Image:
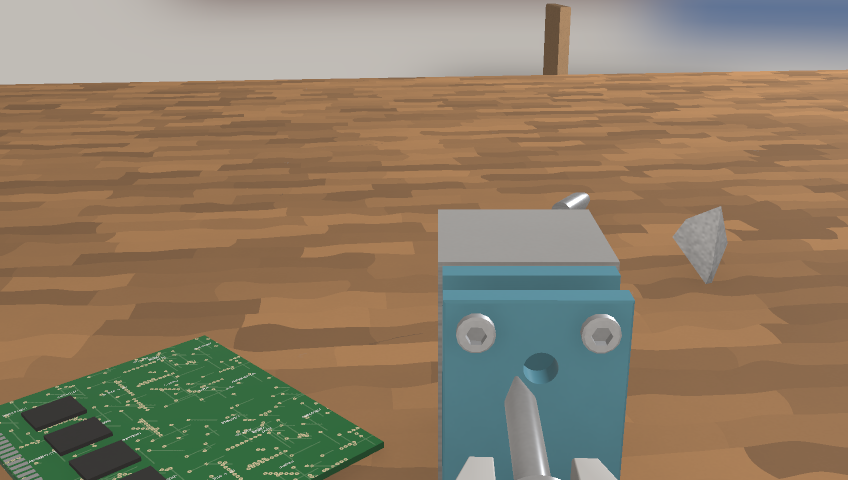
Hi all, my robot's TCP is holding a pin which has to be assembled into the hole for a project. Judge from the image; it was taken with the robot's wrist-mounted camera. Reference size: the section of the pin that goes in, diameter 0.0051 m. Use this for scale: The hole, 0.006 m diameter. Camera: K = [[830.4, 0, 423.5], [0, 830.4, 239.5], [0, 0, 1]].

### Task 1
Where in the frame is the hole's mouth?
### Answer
[540, 368]

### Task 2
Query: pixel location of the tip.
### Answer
[516, 377]

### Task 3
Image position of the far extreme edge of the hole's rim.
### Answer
[544, 383]

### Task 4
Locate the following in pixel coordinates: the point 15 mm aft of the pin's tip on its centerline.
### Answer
[524, 429]

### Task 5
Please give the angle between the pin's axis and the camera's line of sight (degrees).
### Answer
31°

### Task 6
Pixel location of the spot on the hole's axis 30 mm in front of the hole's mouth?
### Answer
[566, 472]

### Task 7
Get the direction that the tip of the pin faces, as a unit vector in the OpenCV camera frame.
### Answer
[0.02, -0.37, 0.93]

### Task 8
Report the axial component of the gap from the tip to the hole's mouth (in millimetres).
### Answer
2.3 mm

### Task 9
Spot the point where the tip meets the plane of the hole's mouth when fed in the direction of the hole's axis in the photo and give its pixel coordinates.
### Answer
[515, 371]

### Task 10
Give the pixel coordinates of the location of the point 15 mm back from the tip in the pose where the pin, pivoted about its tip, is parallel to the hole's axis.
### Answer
[525, 425]

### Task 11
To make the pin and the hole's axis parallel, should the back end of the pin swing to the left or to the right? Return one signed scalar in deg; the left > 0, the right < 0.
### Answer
-1

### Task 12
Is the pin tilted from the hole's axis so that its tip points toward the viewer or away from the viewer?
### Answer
Toward

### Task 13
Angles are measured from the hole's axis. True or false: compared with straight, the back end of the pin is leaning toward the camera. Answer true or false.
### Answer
false

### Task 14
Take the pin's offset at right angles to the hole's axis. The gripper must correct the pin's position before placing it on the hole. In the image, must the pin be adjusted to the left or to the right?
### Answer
To the right

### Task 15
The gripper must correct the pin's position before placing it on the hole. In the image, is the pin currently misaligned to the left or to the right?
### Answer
To the left
